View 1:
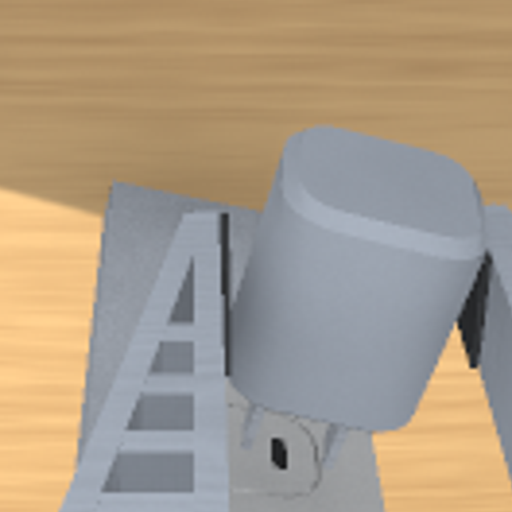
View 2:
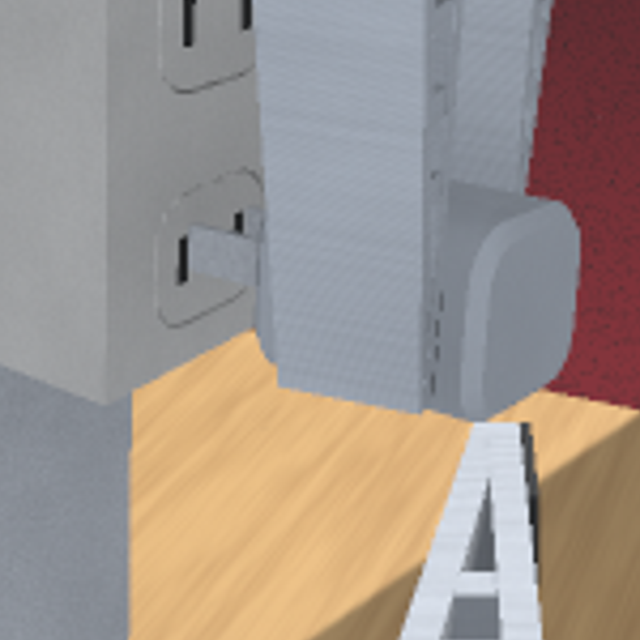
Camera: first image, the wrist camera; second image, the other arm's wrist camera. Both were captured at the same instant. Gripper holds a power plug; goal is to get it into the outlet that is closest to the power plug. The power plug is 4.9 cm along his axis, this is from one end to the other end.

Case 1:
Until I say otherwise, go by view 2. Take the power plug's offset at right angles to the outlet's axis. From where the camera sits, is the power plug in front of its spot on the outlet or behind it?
in front
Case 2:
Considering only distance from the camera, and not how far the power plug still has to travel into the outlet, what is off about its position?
It is too close to the camera
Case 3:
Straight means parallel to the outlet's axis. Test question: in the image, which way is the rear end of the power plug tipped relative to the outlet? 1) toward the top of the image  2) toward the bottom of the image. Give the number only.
1
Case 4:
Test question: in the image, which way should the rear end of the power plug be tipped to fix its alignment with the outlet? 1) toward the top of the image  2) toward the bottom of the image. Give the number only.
2
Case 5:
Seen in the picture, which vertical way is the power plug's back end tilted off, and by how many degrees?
Up, 2.9°
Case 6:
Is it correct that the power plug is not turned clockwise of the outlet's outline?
No
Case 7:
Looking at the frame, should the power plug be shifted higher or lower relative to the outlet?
Lower
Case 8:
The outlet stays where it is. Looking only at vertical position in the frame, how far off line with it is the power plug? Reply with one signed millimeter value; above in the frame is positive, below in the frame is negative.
+1.8 mm
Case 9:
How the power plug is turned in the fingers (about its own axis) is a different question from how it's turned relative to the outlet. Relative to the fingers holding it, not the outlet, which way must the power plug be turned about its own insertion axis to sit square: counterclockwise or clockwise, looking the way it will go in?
Counterclockwise
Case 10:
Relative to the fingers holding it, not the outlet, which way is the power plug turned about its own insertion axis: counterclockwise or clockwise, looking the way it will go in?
Clockwise
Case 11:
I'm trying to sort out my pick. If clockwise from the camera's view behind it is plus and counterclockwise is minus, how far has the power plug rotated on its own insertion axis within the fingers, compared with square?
5.7°
